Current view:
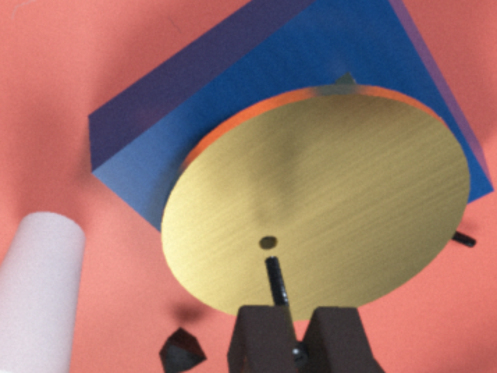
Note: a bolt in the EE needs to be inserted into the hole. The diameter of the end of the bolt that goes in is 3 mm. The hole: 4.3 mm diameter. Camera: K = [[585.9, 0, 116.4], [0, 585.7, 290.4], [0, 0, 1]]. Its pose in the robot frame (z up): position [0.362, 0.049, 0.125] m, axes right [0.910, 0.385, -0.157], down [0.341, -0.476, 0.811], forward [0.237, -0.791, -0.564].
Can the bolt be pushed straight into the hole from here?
Yes. It's lined up and straight, so guide it straight in.
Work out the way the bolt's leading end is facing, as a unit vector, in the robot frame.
[-0.08, -0.17, -0.98]
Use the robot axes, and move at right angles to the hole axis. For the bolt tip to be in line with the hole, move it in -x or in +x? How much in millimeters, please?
+x, 0.4 mm
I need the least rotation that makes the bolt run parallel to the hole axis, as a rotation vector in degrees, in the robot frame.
[0, 0, 0]
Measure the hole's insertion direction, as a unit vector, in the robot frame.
[-0.08, -0.17, -0.98]
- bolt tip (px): [271, 260]
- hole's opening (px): [268, 242]
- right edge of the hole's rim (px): [278, 240]
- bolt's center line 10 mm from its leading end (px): [279, 295]
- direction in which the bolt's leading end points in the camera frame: [0.02, -0.74, 0.67]
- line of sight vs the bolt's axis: 46°
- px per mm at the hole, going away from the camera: 3.2
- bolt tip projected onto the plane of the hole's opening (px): [267, 241]
